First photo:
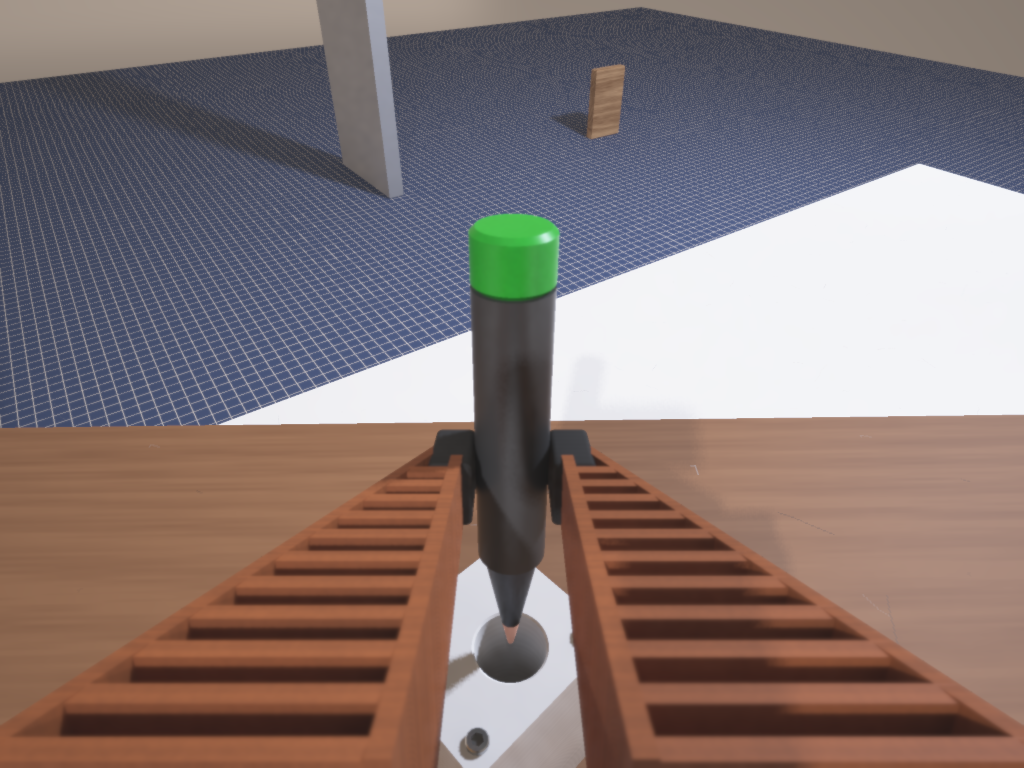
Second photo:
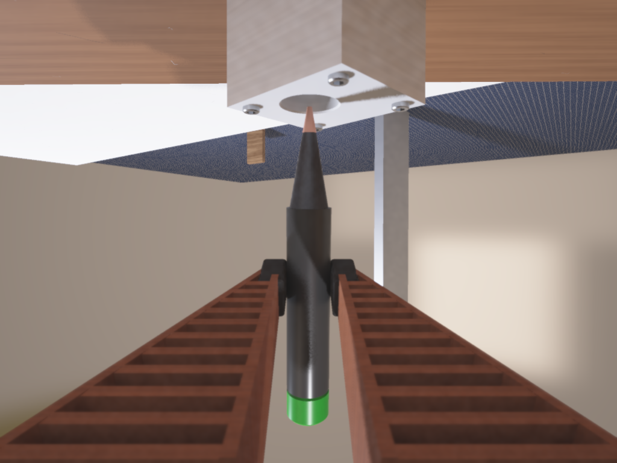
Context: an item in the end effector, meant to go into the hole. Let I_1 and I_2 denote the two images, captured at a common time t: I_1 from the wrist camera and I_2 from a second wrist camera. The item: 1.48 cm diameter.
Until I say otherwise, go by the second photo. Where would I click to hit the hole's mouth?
(309, 104)

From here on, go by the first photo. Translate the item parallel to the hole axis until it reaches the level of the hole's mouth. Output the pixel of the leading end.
(510, 641)

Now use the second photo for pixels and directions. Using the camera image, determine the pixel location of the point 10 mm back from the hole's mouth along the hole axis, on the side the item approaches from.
(309, 137)

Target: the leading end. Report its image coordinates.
(309, 106)

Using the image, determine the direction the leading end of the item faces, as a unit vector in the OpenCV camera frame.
[0.01, -0.99, -0.14]

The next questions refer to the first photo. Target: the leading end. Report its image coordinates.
(510, 640)

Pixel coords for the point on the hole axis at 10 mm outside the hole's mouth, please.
(510, 623)

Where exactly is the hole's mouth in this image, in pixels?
(510, 645)

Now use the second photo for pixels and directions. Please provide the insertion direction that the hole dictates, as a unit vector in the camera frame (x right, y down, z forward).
[0.00, -1.00, -0.01]

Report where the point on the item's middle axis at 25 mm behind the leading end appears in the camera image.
(309, 186)

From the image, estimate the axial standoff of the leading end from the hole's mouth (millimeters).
0.2

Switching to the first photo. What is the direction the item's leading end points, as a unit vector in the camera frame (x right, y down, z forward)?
[-0.01, 0.85, 0.52]

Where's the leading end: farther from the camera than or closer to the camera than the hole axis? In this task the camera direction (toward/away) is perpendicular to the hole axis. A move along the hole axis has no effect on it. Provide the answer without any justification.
Farther

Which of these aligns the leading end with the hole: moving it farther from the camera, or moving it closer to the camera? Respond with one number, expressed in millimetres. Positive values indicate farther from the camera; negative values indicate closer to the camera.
-1.1

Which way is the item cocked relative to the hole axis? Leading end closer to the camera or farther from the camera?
Closer

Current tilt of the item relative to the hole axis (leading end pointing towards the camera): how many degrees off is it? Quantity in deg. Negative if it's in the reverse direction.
7

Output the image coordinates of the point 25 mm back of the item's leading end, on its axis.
(511, 570)

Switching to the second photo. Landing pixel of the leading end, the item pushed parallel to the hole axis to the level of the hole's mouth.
(309, 106)
